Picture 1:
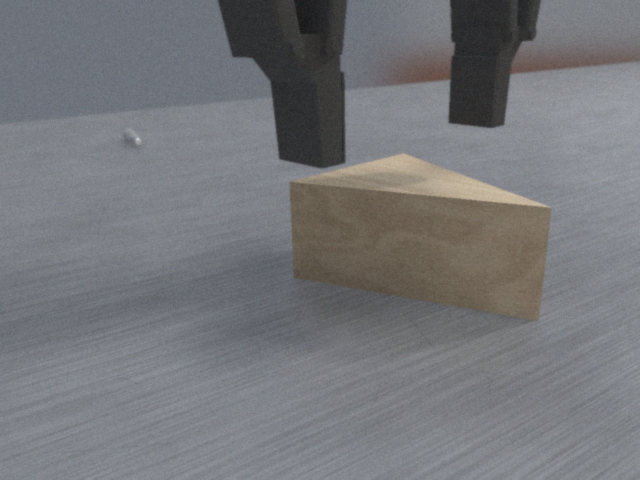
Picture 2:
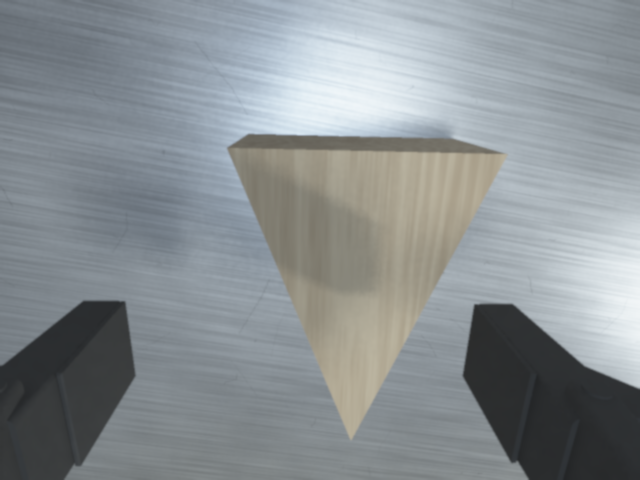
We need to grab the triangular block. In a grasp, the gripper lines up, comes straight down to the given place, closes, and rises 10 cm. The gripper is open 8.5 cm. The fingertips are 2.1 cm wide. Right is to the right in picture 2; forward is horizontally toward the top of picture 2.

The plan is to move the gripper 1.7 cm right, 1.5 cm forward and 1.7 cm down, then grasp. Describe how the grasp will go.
The fingers miss it, and close on air.

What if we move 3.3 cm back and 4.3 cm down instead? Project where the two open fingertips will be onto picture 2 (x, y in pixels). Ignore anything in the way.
(189, 353) and (416, 354)

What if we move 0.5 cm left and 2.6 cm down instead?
(148, 293) and (422, 295)
